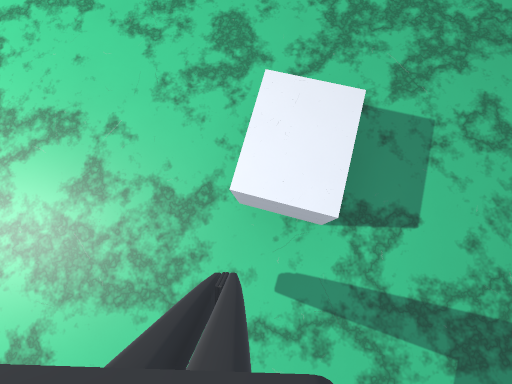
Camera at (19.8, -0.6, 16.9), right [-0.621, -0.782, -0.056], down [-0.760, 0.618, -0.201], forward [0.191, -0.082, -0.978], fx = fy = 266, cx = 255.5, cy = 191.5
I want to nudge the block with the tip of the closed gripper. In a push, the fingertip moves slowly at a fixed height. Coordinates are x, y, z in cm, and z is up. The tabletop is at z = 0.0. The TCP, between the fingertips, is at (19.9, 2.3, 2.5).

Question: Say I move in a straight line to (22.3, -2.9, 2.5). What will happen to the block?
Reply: It slides along with almost no turn.
